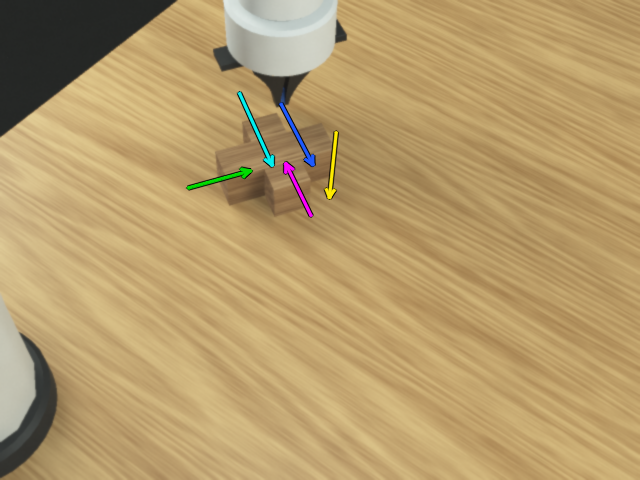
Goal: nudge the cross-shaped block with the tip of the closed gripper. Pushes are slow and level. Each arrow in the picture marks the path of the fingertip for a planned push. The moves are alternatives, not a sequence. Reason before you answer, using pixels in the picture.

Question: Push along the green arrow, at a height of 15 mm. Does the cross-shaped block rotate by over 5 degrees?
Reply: Center of mass: [275, 164]
Path: [188, 187] to [250, 170]
Looking along the push, its line passes 1 mm right of the center of mass.
That leaves almost no lever to turn it.
Answer: No.

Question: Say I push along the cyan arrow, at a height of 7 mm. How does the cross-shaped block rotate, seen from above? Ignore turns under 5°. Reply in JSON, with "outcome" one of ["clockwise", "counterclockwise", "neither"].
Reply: Center of mass: [275, 164]
Path: [239, 93] to [272, 165]
Looking along the push, its line passes 1 mm right of the center of mass.
That leaves almost no lever to turn it.
Answer: {"outcome": "neither"}
